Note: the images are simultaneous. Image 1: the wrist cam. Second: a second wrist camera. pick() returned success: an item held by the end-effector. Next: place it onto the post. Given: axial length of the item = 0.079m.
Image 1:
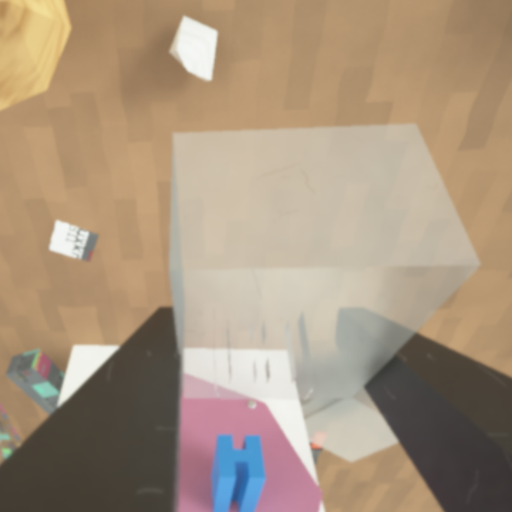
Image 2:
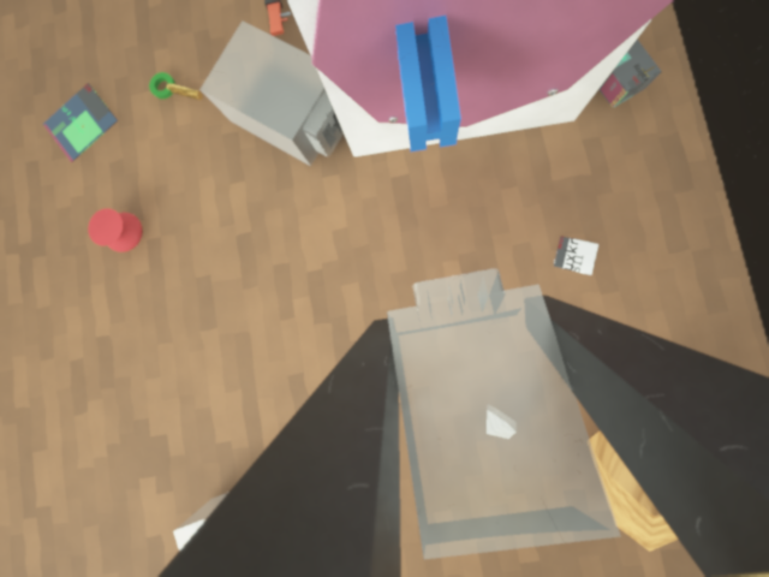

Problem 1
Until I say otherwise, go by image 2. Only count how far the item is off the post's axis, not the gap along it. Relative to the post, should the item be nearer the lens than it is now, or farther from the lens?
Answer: Nearer
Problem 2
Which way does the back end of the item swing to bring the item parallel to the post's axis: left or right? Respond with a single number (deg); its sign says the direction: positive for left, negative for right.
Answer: 5
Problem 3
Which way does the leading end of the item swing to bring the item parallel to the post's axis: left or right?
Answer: Right
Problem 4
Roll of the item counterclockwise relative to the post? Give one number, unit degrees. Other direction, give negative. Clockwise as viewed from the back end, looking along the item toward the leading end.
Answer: 0
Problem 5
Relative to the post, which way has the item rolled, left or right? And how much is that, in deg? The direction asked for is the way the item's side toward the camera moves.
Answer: 0°
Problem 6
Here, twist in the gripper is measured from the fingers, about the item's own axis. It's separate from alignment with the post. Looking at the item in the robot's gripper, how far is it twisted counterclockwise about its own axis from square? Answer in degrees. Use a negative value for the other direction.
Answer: 0
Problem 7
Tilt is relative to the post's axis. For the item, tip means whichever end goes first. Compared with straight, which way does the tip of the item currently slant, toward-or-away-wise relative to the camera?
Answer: Away from the camera
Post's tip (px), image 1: (240, 455)
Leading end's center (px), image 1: (257, 356)
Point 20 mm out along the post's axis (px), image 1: (246, 431)
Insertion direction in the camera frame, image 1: [0.00, 0.75, 0.66]
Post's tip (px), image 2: (433, 136)
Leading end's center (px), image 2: (453, 290)
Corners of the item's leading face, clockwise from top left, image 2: (412, 283), (499, 267), (488, 296), (417, 308)
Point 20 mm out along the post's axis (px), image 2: (440, 186)
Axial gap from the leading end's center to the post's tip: 59.9 mm
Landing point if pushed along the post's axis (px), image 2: (433, 143)
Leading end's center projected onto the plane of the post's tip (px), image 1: (239, 442)
